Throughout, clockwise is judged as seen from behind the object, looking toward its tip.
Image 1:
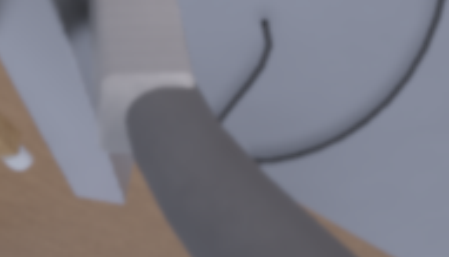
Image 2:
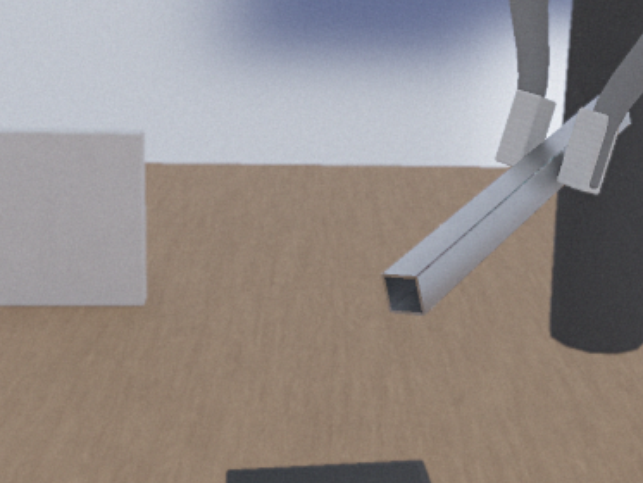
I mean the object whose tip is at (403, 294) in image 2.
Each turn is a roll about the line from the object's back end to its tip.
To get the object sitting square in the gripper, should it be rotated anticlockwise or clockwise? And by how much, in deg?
anticlockwise, 14°
